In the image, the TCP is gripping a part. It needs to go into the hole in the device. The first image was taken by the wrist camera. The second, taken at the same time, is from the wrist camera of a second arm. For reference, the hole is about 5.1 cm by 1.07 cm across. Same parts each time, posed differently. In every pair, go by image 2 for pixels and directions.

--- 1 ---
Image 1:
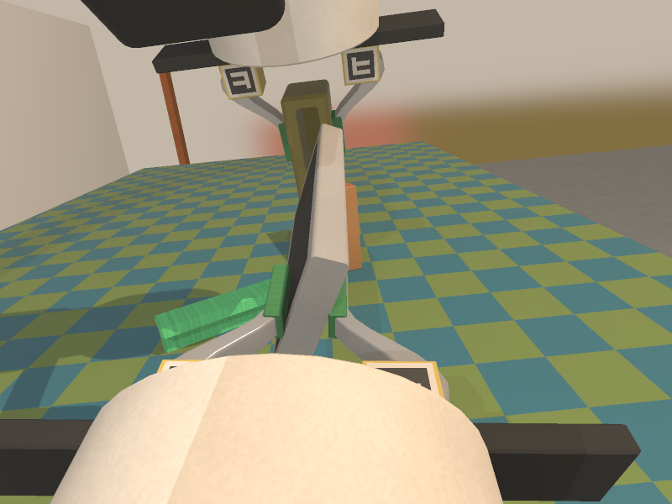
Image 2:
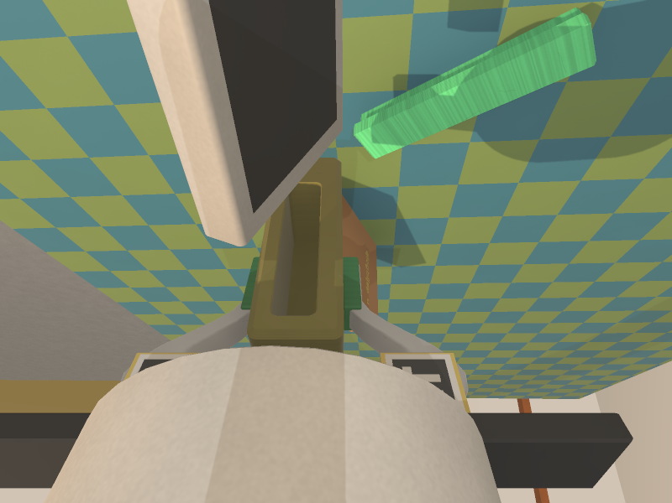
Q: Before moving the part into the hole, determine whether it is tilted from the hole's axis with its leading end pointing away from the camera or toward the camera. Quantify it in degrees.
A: 0 degrees
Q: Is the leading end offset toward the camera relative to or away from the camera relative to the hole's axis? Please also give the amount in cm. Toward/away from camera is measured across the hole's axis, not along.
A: Away, 0.07 cm
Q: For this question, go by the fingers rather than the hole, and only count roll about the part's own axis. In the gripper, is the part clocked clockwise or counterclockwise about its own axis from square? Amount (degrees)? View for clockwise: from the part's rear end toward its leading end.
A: Clockwise, 17 degrees
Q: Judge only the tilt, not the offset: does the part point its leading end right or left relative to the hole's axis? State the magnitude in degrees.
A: Right, 1 degree
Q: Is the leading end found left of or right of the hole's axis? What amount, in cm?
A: Left, 0.24 cm
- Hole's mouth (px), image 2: x=299, y=238

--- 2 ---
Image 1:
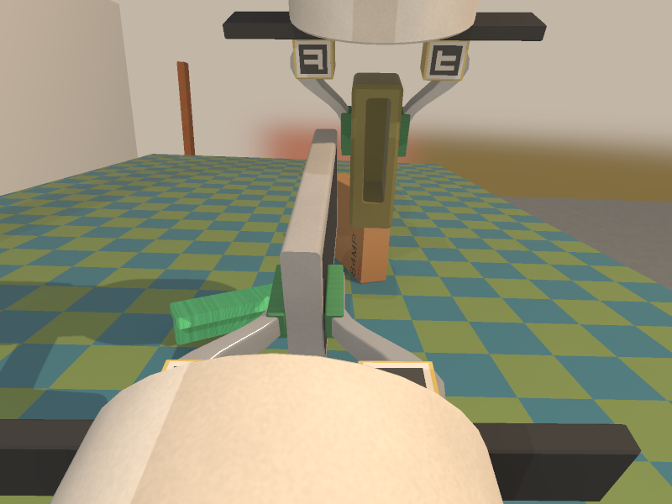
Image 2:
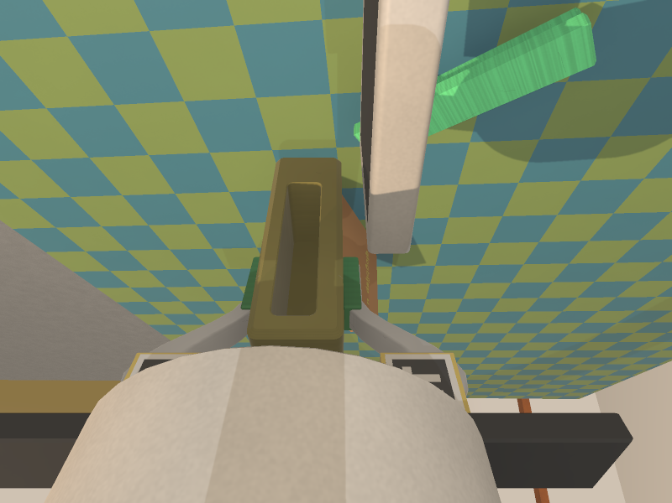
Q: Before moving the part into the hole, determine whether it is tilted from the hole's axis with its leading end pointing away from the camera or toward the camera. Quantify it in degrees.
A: 0 degrees
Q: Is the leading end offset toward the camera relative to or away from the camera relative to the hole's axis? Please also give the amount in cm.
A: Away, 1.10 cm
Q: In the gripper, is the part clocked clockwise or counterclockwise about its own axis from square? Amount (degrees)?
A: 0 degrees
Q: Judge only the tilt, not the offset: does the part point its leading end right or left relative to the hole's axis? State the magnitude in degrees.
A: Right, 1 degree
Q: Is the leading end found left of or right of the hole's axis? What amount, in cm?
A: Right, 2.26 cm
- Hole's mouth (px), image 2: x=299, y=238

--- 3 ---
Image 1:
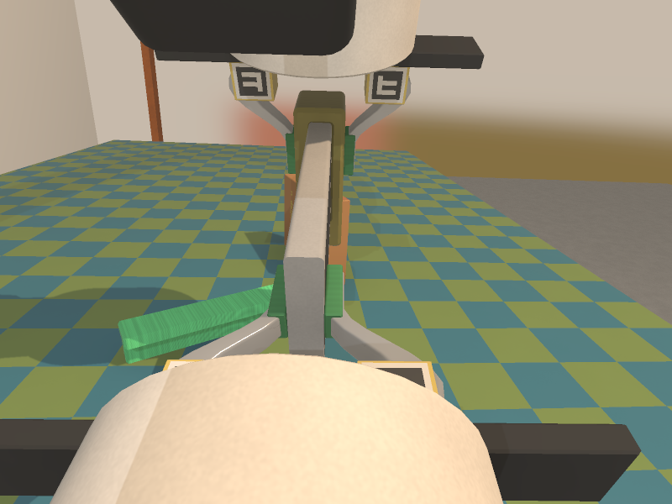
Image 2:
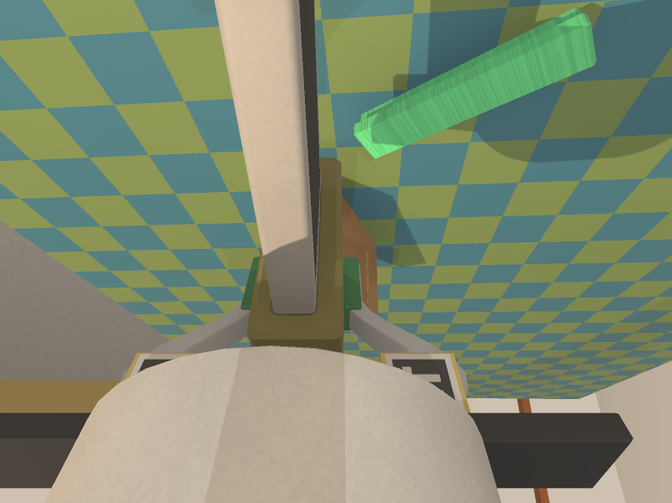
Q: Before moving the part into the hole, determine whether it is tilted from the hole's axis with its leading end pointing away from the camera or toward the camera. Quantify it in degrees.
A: 0 degrees
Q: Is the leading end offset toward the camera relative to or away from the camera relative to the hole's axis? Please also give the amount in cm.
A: Toward, 0.01 cm
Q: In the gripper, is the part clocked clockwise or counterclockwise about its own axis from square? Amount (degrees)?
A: Clockwise, 1 degree
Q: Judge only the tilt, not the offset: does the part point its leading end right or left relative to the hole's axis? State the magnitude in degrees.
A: 0 degrees
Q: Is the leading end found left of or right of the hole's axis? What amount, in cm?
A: Right, 0.03 cm
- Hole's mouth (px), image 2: x=299, y=238

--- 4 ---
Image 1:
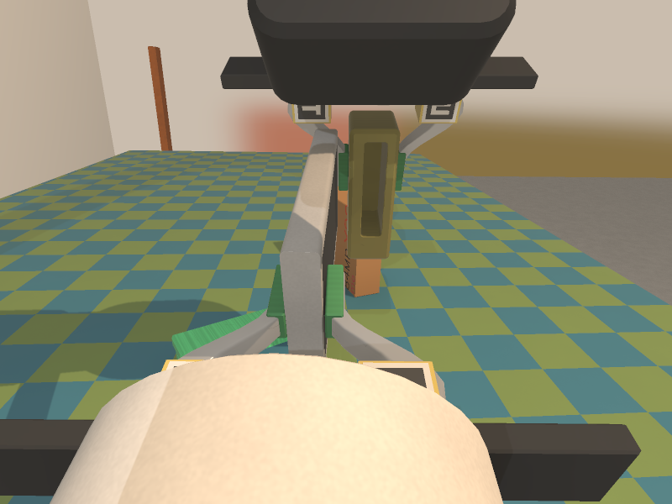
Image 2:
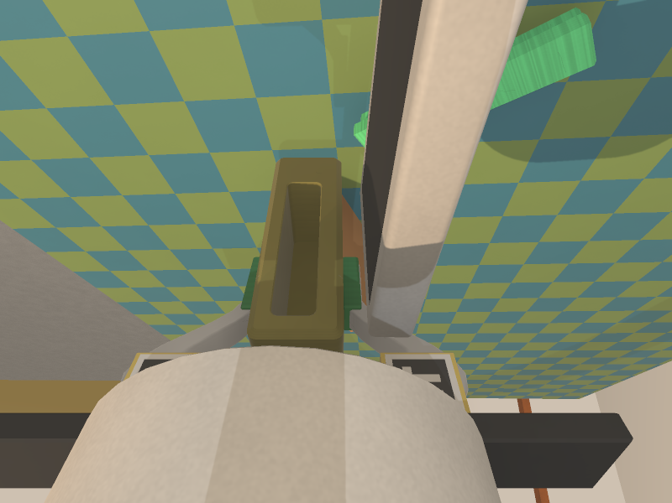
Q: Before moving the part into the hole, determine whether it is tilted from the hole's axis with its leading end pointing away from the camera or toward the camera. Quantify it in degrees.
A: Away, 2 degrees
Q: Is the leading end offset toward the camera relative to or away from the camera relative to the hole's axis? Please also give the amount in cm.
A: Toward, 0.65 cm
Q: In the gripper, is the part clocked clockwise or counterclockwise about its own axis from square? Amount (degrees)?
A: 0 degrees
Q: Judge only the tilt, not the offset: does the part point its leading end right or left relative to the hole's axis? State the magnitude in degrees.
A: Left, 2 degrees
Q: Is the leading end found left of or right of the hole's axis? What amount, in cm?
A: Right, 2.25 cm
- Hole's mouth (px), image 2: x=299, y=238

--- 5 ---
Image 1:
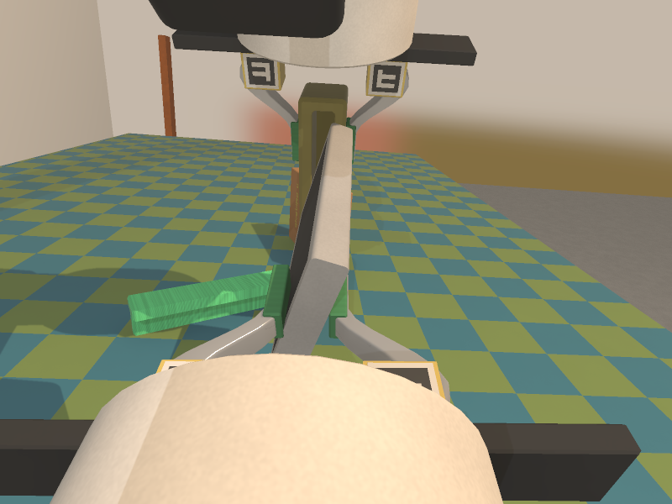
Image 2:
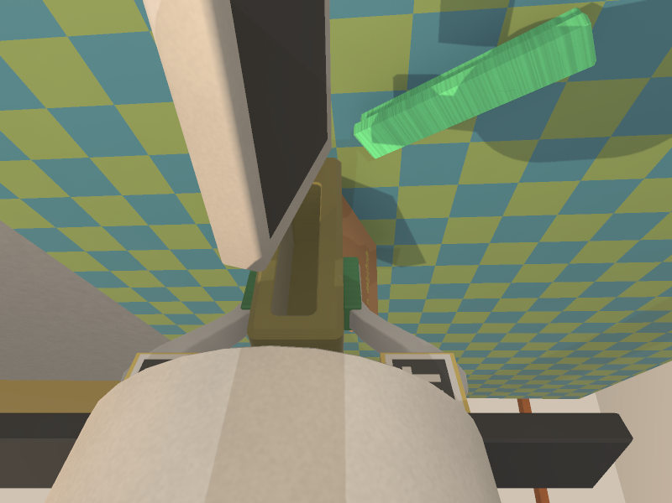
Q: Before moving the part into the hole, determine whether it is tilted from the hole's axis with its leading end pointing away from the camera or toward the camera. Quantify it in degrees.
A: Toward, 1 degree
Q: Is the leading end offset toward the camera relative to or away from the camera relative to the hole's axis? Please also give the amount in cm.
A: Toward, 0.02 cm
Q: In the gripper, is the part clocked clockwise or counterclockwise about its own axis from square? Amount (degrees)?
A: Clockwise, 19 degrees
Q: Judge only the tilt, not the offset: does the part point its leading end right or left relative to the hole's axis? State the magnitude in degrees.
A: 0 degrees
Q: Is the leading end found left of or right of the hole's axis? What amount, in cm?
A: Left, 0.27 cm
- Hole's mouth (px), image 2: x=299, y=238
